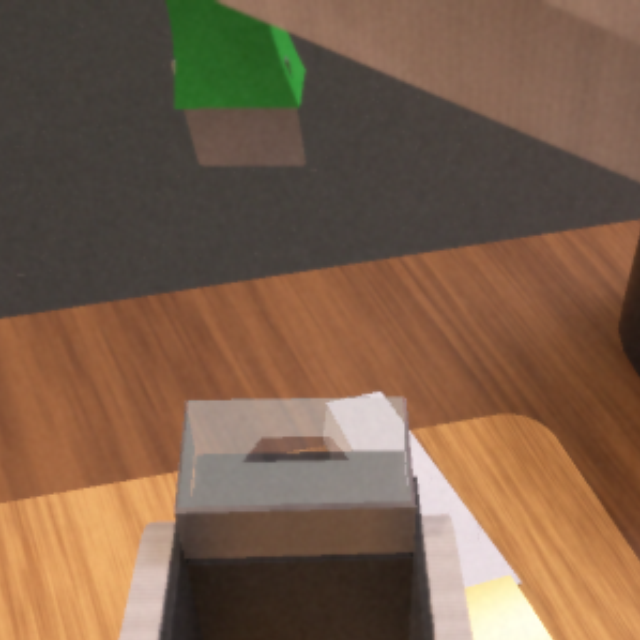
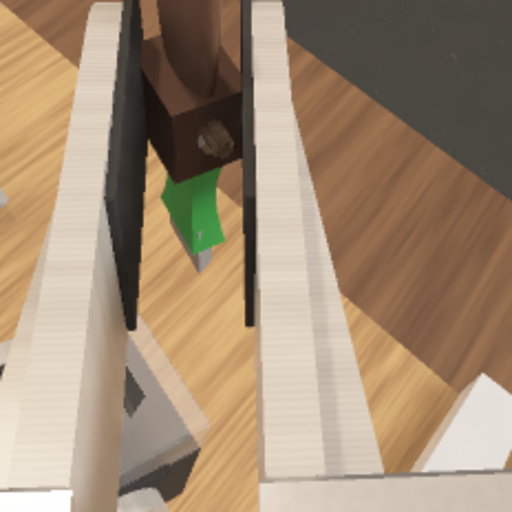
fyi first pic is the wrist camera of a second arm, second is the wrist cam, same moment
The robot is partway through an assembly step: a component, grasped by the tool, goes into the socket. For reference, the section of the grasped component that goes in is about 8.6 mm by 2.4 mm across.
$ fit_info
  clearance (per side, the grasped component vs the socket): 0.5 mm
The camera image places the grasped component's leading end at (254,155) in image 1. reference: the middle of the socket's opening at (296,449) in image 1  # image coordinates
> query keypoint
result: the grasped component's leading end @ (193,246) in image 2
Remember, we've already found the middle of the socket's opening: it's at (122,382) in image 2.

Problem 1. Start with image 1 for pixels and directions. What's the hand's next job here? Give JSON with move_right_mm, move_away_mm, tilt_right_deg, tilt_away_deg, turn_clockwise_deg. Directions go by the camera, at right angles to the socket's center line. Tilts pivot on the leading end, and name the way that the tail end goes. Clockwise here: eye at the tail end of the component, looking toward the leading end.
{"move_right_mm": 1.3, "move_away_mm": -7.1, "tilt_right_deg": 6, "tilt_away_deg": 10, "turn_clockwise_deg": -6}
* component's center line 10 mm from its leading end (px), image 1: (228,36)
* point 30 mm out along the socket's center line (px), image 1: (270,147)
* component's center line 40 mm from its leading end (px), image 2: (186,12)
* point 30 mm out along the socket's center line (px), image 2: (158,257)
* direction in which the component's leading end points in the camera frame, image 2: [-0.07, 0.68, 0.73]
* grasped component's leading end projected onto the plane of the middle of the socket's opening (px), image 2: (159,350)
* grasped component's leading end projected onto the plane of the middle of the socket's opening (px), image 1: (278,400)

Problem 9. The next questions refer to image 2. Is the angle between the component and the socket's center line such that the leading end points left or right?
right

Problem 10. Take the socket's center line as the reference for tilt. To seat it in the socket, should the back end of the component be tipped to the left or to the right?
right

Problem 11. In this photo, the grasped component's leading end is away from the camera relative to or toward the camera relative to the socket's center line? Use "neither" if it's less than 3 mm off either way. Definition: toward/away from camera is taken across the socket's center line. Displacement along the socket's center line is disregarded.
away
